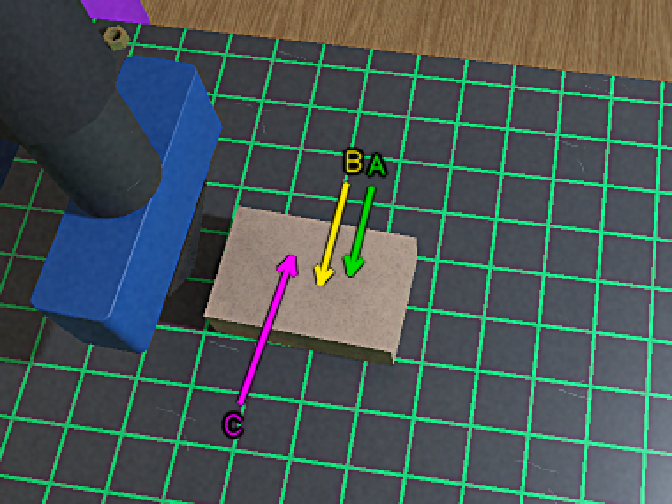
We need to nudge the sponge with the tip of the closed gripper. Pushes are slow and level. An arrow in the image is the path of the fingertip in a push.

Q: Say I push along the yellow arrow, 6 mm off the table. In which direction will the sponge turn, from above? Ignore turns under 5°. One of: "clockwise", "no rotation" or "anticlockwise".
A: no rotation

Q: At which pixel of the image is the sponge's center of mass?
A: (315, 285)

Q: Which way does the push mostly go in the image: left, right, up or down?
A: down
